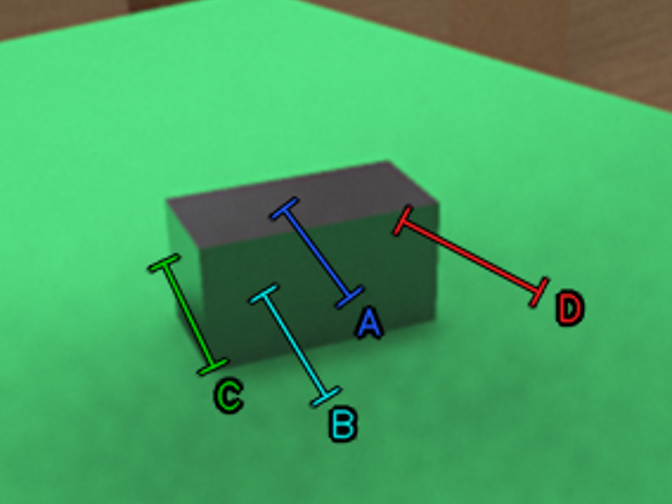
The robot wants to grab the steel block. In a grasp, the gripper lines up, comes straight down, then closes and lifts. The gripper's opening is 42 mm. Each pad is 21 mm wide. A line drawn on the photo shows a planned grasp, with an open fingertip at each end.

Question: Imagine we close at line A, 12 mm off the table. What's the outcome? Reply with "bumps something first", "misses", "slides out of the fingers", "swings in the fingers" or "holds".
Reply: holds
